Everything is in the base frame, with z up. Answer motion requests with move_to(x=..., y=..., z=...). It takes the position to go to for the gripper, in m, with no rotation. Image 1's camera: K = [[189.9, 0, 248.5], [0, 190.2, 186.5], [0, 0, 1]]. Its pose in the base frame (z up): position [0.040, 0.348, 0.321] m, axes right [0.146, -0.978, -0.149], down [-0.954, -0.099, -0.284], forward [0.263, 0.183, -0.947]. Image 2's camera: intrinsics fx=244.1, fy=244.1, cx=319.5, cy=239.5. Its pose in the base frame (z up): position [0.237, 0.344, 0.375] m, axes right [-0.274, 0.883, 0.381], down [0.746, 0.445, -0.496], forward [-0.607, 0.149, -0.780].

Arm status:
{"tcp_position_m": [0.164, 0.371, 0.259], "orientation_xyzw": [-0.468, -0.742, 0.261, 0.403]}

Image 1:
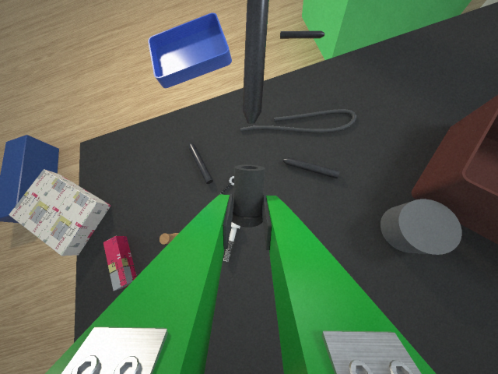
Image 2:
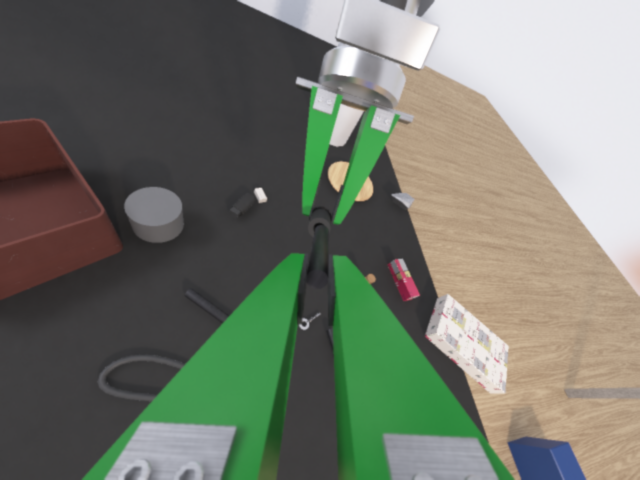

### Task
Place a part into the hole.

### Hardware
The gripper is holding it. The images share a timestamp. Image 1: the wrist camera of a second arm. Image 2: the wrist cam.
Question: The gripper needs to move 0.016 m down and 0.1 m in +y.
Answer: move_to(x=0.164, y=0.471, z=0.243)
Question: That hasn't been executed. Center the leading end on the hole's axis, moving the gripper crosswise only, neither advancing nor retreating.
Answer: move_to(x=0.169, y=0.373, z=0.251)
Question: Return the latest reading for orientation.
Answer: [-0.468, -0.742, 0.261, 0.403]
